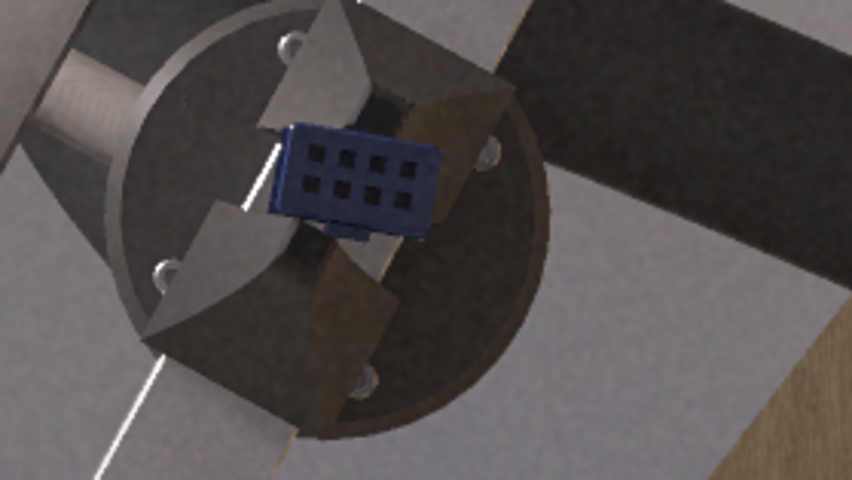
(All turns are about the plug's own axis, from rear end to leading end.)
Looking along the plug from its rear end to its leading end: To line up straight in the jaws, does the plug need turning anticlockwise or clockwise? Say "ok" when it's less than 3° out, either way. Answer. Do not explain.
Anticlockwise
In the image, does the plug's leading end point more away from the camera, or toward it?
Toward
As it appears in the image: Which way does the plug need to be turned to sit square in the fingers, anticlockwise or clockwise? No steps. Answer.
Clockwise
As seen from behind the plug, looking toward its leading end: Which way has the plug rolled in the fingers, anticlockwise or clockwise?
Clockwise
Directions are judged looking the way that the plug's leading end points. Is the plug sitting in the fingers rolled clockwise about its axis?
Yes
